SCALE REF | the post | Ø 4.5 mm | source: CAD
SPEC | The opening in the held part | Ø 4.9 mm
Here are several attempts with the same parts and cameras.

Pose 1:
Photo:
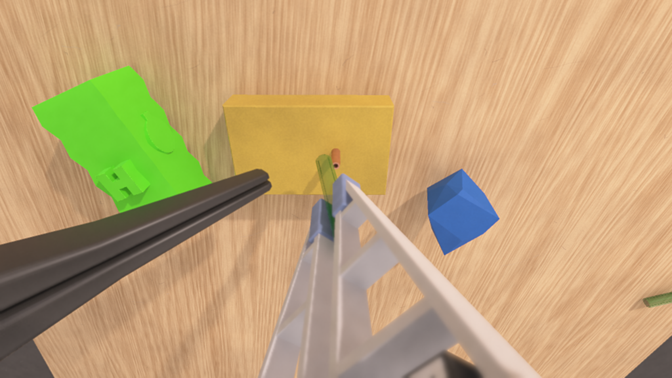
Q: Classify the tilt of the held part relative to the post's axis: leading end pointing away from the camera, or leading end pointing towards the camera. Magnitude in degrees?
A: towards, 8°
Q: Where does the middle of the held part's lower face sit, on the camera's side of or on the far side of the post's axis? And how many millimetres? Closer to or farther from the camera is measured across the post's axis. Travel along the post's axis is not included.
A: camera's side, 3.8 mm
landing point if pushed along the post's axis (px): (323, 157)
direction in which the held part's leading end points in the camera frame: [-0.18, -0.63, 0.75]

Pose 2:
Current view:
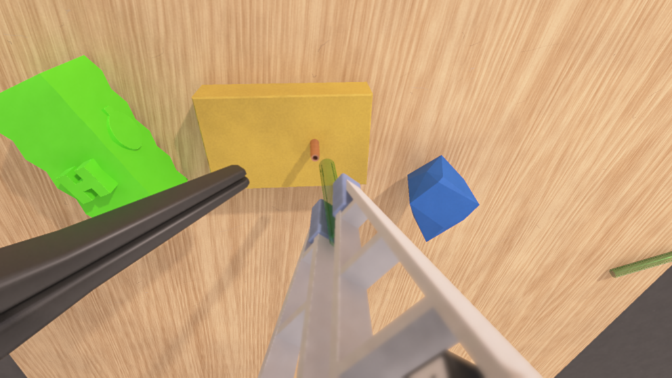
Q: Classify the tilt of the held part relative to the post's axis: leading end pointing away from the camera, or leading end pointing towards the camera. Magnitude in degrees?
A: away, 1°
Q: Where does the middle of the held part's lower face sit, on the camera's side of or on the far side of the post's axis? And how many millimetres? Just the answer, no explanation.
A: far side, 3.5 mm
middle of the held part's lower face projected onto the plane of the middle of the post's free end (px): (326, 164)
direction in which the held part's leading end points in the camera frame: [-0.11, -0.57, 0.82]

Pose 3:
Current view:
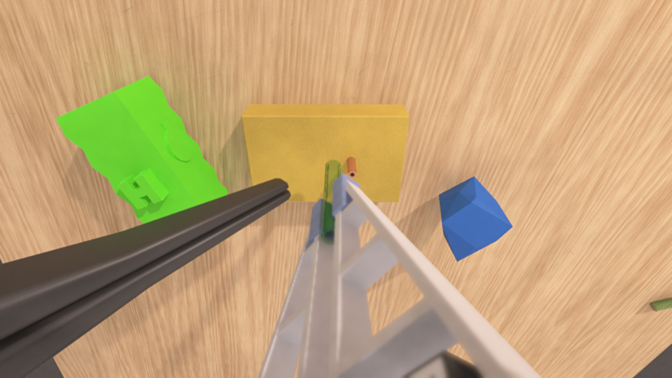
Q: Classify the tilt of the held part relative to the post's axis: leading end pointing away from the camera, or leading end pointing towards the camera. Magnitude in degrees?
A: 0°
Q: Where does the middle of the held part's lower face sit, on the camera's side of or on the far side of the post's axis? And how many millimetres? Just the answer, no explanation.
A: camera's side, 5.9 mm
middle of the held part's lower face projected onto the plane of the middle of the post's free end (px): (333, 163)
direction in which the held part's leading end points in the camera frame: [0.00, -0.53, 0.85]

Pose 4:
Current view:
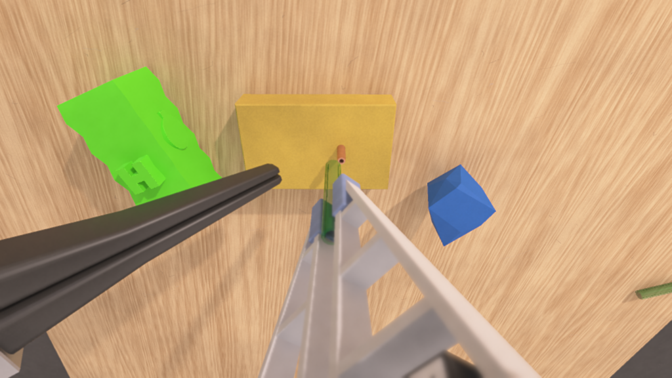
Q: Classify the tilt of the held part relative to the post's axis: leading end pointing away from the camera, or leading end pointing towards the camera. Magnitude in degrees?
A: 0°
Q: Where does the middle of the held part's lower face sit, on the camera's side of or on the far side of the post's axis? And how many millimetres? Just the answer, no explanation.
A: camera's side, 3.0 mm
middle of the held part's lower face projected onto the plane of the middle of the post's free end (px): (333, 155)
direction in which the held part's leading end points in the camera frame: [0.00, -0.53, 0.85]

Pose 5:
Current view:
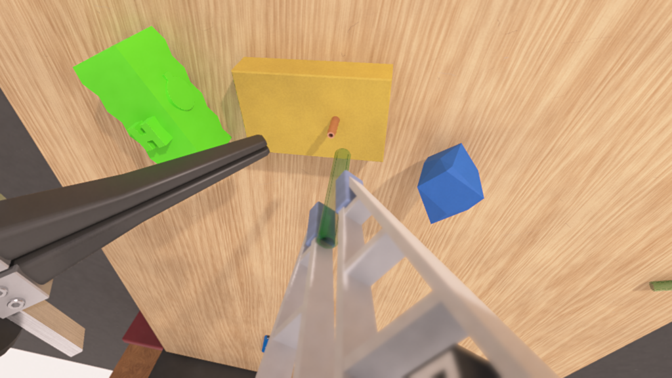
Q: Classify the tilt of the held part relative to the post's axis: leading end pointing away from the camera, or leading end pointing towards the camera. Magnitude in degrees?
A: away, 1°
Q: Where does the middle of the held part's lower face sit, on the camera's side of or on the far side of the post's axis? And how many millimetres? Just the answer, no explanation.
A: camera's side, 4.8 mm
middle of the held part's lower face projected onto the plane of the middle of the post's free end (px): (348, 131)
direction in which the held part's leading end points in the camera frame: [0.12, -0.67, 0.73]

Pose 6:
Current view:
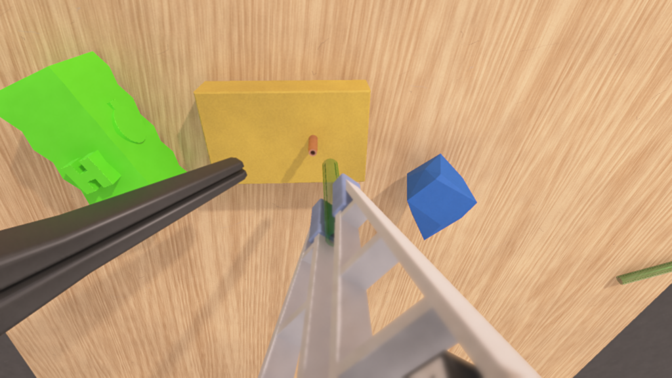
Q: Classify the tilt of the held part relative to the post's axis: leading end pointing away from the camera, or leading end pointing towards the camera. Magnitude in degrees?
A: 0°
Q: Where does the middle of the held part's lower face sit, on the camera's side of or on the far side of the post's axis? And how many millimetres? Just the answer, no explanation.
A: far side, 4.3 mm
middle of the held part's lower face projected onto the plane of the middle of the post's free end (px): (329, 161)
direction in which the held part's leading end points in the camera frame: [-0.05, -0.56, 0.83]

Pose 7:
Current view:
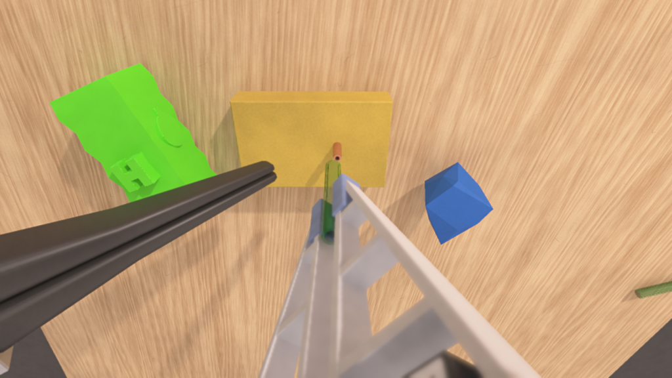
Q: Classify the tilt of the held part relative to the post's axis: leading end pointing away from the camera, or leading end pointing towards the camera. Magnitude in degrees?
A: 0°
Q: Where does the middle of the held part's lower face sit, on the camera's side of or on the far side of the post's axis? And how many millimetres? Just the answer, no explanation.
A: camera's side, 1.3 mm
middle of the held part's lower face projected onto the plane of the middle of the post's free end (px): (333, 155)
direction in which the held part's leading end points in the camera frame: [0.00, -0.53, 0.85]

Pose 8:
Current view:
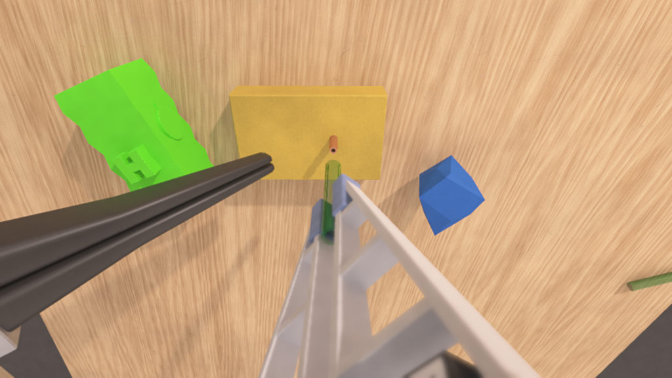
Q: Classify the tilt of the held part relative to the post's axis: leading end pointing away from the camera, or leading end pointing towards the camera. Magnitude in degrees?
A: 0°
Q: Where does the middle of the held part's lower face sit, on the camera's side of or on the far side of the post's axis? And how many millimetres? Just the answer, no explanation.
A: 0.0 mm
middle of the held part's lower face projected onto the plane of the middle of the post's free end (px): (333, 150)
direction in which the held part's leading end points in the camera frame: [0.00, -0.53, 0.85]
